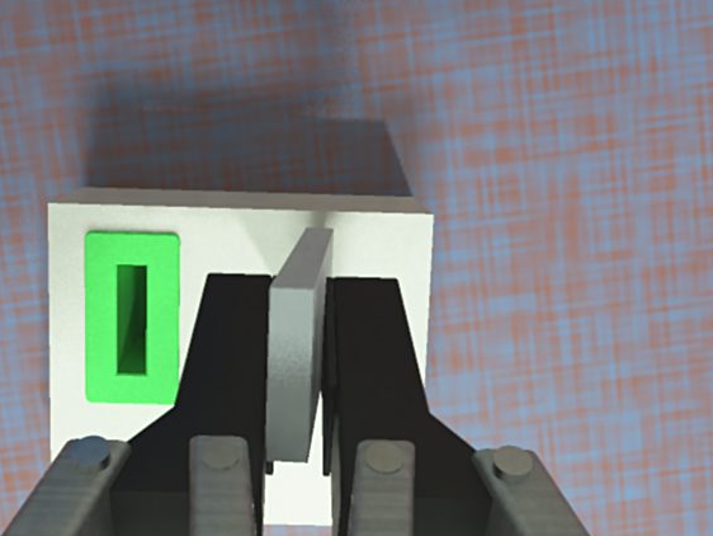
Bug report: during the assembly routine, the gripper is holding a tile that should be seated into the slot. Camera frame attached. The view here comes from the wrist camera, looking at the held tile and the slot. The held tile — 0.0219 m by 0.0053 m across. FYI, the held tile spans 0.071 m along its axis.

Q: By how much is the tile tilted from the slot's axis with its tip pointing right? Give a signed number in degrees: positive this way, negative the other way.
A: 4

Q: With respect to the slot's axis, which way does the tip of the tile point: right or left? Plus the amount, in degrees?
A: Right, 4°

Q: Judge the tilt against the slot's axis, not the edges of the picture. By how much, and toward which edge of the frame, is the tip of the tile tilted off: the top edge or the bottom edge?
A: 2° toward the bottom edge

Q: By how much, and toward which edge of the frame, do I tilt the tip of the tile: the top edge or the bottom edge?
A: 2° toward the top edge

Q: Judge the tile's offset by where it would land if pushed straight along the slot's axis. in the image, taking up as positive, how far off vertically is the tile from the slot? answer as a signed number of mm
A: +8.2 mm

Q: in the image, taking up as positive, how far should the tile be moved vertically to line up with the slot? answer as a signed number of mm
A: -8.2 mm
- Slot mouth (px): (131, 320)
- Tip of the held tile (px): (318, 283)
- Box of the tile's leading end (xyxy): [302, 227, 333, 338]
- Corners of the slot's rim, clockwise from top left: (116, 264), (146, 265), (146, 374), (116, 374)
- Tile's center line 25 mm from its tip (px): (310, 306)
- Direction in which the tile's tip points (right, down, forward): [0.06, -0.12, 0.99]
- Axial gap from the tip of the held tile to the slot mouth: 4.0 mm
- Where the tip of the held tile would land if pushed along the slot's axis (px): (317, 279)
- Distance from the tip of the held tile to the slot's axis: 38.3 mm
